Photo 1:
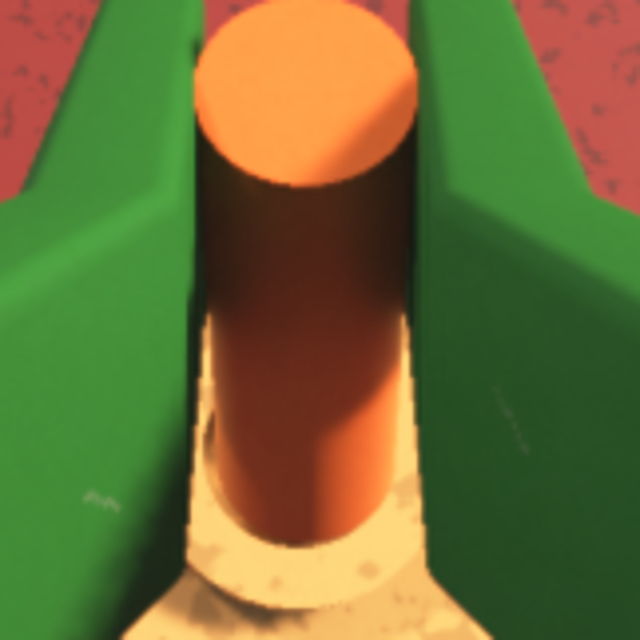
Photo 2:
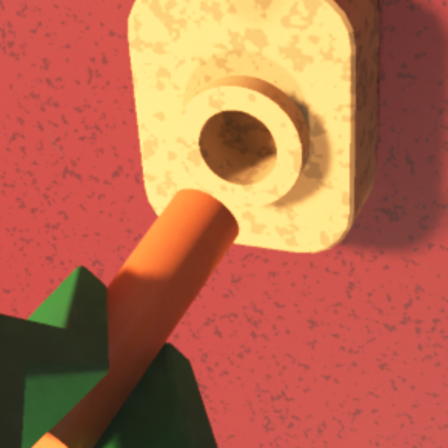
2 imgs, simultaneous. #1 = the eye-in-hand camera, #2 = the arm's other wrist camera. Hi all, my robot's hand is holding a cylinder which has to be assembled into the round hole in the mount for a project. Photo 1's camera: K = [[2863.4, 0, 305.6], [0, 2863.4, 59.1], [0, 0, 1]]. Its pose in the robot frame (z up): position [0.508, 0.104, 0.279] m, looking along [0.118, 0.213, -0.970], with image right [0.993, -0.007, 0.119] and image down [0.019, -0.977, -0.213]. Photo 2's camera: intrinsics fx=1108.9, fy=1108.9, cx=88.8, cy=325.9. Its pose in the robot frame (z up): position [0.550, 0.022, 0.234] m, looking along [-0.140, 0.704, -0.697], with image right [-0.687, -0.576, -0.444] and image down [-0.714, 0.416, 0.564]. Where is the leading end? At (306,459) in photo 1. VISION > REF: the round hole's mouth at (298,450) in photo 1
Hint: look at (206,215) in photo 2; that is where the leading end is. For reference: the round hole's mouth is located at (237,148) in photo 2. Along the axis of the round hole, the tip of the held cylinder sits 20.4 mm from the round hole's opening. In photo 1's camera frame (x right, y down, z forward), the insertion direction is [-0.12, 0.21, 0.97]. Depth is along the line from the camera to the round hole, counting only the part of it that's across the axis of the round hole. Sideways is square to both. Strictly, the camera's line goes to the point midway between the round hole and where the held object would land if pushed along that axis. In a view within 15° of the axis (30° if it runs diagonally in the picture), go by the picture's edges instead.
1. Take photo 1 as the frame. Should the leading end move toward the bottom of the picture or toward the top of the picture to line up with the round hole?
Up
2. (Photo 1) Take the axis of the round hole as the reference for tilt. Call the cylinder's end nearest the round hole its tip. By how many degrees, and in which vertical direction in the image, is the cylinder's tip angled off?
20.8° down
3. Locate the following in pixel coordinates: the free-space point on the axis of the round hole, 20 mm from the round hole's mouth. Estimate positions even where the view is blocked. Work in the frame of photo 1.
(337,424)
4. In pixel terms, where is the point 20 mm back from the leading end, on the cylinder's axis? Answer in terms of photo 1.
(306,299)
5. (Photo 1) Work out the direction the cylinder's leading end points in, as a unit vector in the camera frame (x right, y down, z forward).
[0.00, 0.55, 0.84]
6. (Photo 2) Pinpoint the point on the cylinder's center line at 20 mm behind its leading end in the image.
(131,321)
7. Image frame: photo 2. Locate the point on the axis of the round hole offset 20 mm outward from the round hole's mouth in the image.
(188,211)
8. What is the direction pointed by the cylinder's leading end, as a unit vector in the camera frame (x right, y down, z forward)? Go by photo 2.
[0.54, -0.75, 0.38]
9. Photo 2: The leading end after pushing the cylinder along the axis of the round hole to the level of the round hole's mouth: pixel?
(255,150)
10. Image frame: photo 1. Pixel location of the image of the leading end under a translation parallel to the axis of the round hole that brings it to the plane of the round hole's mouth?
(269,483)
